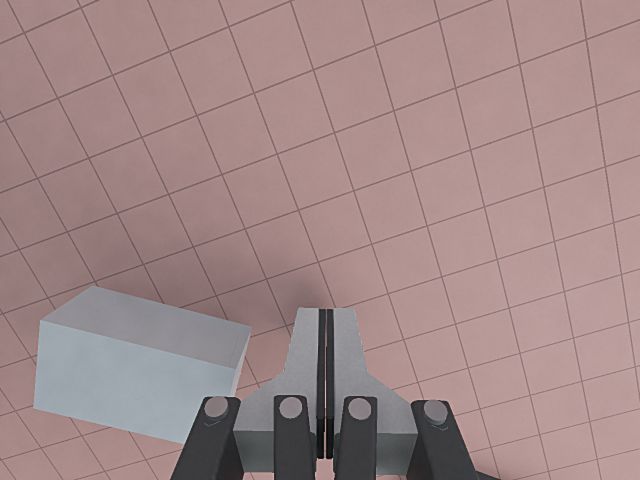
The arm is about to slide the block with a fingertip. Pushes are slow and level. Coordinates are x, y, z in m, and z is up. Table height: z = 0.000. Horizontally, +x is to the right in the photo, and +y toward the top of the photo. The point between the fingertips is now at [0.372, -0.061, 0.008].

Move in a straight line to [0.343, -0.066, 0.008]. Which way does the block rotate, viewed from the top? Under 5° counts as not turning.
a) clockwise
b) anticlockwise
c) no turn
c

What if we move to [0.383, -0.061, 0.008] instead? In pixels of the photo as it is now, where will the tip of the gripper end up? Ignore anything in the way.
[363, 331]
